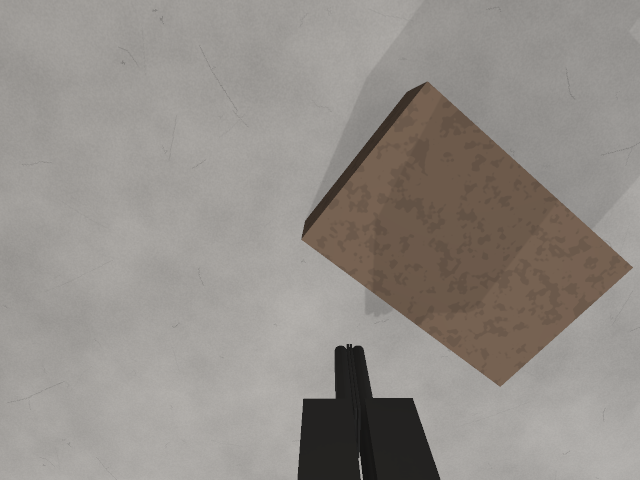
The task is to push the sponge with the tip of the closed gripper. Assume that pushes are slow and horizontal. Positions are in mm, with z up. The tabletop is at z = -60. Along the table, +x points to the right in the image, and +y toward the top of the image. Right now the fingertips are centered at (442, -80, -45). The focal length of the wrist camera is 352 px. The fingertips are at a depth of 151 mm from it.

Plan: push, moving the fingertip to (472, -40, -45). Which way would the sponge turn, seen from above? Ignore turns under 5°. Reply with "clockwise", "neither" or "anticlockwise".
neither
